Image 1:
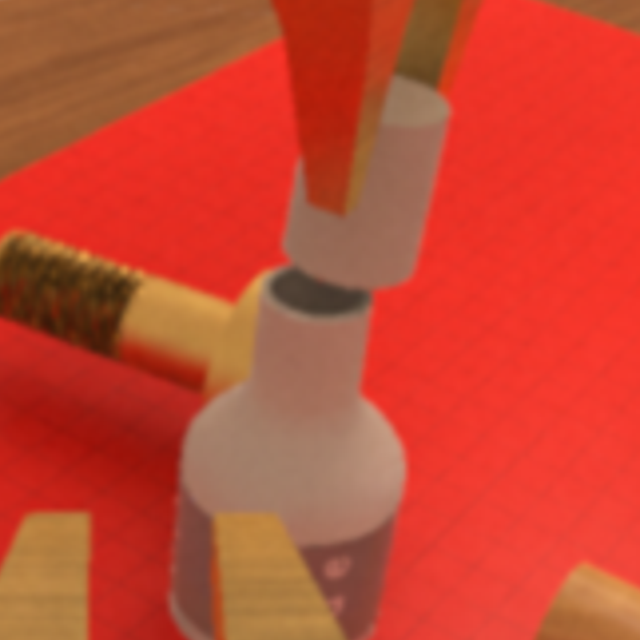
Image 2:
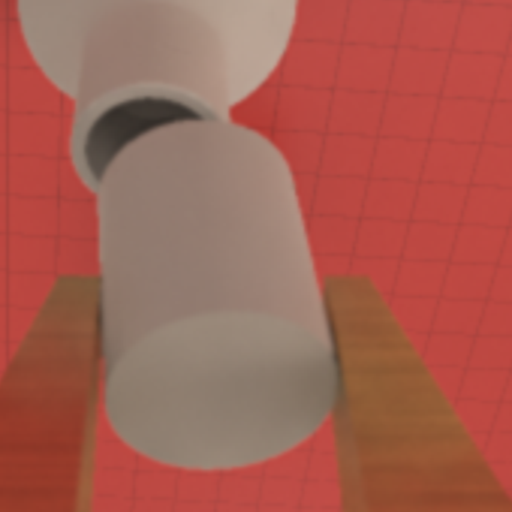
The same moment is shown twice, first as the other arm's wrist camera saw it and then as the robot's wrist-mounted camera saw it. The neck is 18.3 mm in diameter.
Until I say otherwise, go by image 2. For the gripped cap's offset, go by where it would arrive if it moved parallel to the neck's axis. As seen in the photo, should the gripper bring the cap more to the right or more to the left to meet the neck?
It should bring it more to the left.
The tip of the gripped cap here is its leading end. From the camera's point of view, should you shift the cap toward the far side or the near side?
The near side
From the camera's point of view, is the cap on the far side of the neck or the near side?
The far side
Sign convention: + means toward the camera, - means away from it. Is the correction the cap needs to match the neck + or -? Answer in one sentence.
The correction is +.
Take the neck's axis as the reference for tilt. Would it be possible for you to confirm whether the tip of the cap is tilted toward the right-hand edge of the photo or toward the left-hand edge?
It is tilted toward the left-hand edge.
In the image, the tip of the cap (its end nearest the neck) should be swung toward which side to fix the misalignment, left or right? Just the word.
right
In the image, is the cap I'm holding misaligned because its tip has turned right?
No
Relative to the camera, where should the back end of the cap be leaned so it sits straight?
Toward the camera
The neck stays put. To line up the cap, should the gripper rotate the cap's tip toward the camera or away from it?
Rotate the tip 1.9° away from the camera.
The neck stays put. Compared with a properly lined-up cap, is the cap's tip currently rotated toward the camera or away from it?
The tip is rotated 1.9° toward the camera.
